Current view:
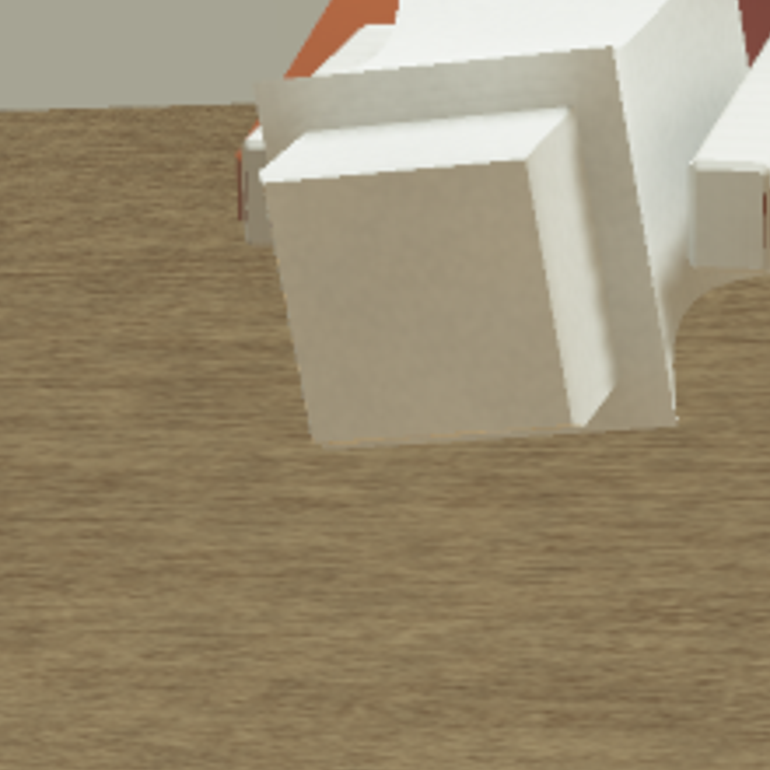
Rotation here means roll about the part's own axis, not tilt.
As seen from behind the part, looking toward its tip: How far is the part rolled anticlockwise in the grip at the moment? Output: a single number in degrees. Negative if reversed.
-9
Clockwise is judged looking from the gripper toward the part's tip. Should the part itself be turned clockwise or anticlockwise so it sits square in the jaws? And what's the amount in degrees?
anticlockwise, 9°
